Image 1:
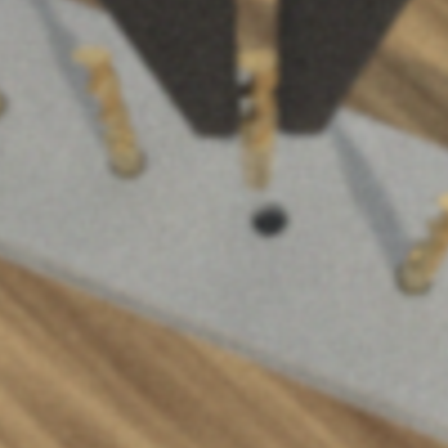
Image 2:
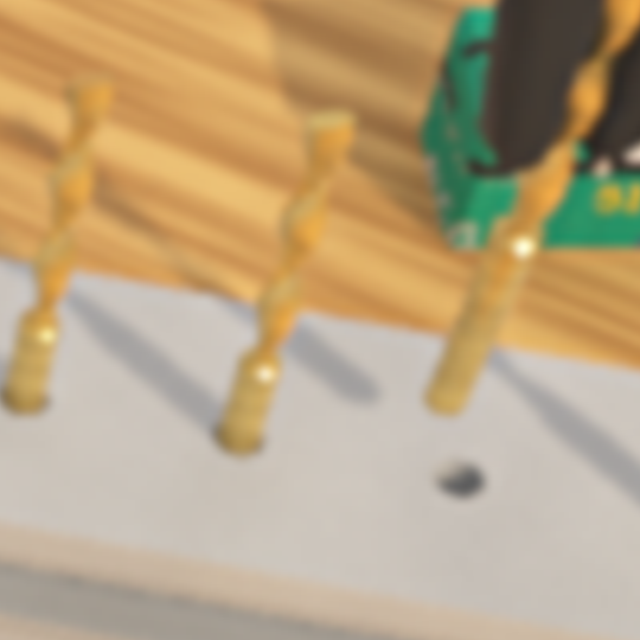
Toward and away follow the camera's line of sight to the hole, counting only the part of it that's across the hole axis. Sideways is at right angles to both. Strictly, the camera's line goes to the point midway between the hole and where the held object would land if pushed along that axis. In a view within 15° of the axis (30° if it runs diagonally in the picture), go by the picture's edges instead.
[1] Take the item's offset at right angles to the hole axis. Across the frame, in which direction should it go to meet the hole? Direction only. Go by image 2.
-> right
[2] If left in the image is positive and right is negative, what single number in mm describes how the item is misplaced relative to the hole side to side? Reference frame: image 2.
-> +3.6 mm
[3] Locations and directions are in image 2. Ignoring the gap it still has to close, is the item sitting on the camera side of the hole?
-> No
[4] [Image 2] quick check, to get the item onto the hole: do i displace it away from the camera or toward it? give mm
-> toward the camera, 2.8 mm
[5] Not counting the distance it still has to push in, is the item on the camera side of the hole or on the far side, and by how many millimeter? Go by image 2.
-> On the far side, 2.8 mm.
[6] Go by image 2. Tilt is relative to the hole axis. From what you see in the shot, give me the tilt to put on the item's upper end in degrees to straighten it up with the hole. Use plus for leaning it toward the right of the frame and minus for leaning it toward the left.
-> -3°
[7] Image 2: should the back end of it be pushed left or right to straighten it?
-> left
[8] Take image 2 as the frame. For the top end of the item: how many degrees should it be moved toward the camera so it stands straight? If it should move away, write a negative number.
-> -4°
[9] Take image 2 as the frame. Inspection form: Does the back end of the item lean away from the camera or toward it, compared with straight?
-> The back end leans 4° toward the camera.
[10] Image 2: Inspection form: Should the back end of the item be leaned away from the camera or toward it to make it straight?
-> The back end should be leaned 4° away from the camera.
